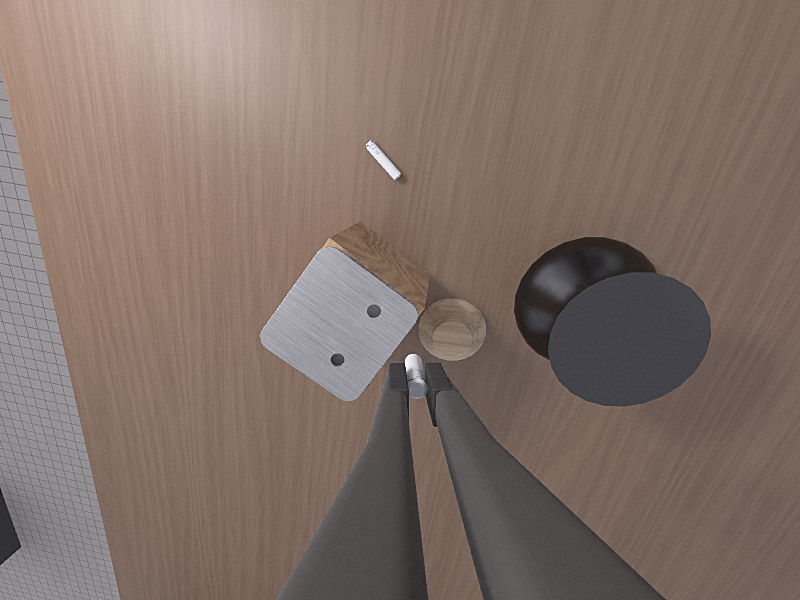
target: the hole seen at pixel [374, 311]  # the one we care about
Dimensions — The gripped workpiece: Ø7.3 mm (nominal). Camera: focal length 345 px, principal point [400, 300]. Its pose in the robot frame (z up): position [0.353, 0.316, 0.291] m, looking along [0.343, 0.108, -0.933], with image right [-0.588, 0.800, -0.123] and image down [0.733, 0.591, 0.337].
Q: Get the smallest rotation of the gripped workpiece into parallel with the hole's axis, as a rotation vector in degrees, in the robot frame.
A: [-2, 1, -1]

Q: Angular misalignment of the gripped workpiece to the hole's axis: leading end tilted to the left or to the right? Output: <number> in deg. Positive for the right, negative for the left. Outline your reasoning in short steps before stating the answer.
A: Leading end at [413, 361]
30 mm back along its center line: [416, 385]
If it were straight, that would be at [418, 387]
The difference has a component of 2.2 px to the left
At about 2.79 px/mm, that's 2.2 / 2.79 = 0.8 mm
Its rear end leans asin(0.8 / 30) = 2° that way, so its leading end points to the right
=> +2

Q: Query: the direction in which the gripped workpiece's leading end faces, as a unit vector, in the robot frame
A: [0.26, 0.04, -0.96]

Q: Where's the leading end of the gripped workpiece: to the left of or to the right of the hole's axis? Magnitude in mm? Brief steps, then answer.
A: Leading end at [413, 361], hole at [374, 311]
Gap along the axis ≈ 58.7 mm
Pushed straight in, it lands at [406, 330]
Its miss has a component of 32.7 px to the right
Scale that way ≈ 1.64 px/mm
Offset = 32.7 / 1.64 = 19.9 mm
=> 19.9 mm right

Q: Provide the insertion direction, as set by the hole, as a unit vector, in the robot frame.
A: [0.25, 0.00, -0.97]

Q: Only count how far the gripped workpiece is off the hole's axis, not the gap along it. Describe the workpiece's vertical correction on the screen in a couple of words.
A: Move it up

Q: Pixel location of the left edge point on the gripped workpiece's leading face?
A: [407, 361]

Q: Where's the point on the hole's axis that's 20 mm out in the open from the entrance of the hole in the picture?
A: [372, 317]

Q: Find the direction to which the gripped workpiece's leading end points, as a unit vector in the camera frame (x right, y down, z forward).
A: [0.00, -0.11, 0.99]
